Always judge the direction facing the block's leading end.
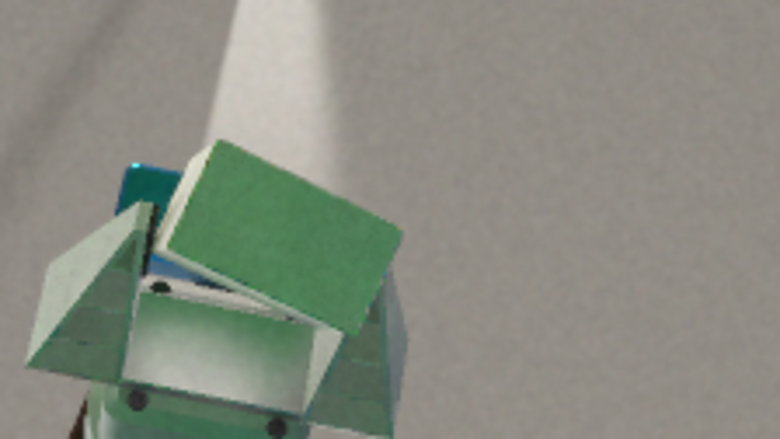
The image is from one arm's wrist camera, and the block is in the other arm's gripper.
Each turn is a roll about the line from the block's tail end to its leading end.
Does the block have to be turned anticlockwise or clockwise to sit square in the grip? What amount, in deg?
13° anticlockwise
